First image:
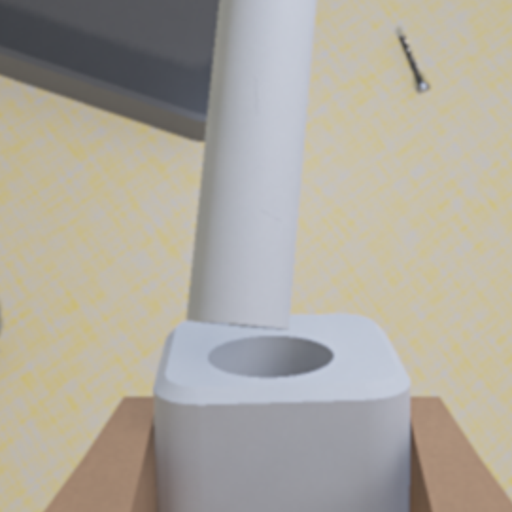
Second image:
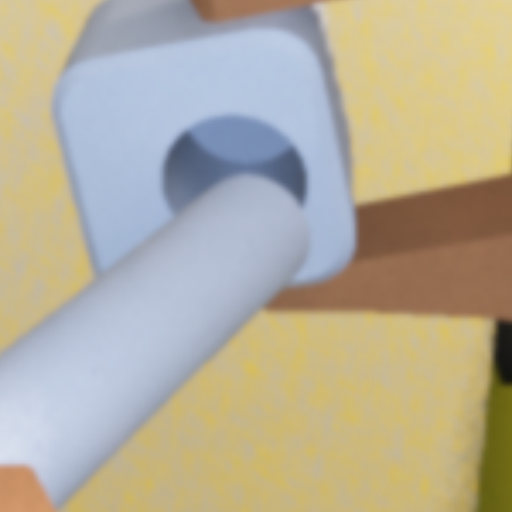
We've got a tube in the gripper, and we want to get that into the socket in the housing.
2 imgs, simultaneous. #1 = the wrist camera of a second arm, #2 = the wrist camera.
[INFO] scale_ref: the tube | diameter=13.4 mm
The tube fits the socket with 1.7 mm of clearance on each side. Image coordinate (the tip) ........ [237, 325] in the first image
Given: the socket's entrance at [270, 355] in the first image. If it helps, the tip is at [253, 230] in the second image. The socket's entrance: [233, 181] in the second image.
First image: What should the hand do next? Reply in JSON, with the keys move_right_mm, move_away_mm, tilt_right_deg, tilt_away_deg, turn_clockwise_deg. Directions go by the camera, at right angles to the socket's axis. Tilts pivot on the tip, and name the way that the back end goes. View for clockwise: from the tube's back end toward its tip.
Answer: {"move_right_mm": 4.3, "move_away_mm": 1.7, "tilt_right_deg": -6, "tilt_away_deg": -19, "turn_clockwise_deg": 0}

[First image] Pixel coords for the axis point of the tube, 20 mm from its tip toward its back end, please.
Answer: [251, 173]

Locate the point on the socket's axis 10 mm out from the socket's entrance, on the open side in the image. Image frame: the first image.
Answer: [269, 281]

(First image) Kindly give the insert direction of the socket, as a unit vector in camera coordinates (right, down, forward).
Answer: [0.01, 0.99, 0.13]

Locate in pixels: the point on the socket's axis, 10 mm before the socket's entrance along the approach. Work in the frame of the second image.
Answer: [228, 217]

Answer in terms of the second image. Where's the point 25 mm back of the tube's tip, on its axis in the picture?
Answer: [159, 313]

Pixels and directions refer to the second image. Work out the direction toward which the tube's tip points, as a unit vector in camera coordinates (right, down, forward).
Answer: [0.56, -0.24, 0.79]

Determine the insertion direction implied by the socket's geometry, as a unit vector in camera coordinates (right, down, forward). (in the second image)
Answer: [0.25, -0.30, 0.92]

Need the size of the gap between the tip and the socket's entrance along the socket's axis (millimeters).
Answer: 5

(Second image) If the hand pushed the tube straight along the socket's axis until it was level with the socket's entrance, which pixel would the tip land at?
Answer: [255, 213]

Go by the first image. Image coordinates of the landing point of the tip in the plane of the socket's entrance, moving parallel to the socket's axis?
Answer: [237, 360]
